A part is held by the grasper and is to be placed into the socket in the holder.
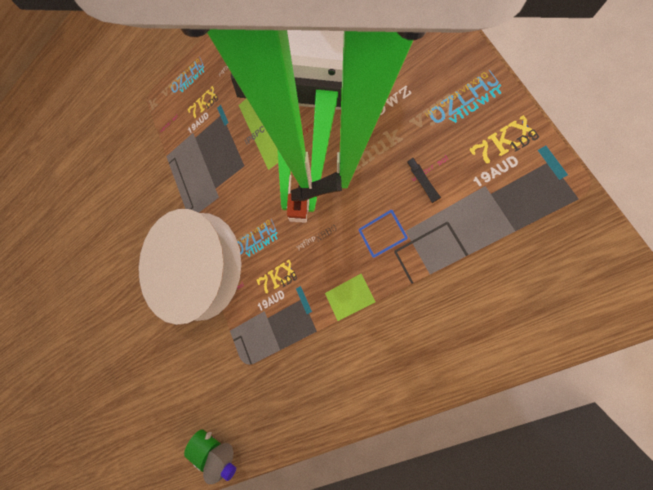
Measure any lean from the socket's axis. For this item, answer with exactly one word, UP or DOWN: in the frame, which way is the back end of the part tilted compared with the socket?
DOWN

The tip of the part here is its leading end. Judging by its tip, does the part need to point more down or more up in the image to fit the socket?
down

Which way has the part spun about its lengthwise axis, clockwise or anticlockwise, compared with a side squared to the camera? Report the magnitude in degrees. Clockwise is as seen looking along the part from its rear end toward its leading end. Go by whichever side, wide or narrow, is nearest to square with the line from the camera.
17.6 deg clockwise

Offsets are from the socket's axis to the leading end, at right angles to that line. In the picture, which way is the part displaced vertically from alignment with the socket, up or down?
Down

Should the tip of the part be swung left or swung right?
It should be swung right.

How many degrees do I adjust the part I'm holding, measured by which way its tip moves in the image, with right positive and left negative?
31.7°

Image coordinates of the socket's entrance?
[297, 205]

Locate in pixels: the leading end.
[294, 195]

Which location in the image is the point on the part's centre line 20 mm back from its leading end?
[315, 189]

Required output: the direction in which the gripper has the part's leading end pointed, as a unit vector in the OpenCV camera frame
[-0.59, 0.02, 0.80]

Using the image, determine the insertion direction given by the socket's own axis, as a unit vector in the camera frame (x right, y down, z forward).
[-0.08, 0.08, 0.99]

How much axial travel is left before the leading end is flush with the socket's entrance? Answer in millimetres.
Unclear when looking along the axis: about 23 to 43 mm. A side view would settle it.

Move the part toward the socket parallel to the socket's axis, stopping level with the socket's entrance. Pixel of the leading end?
[296, 208]
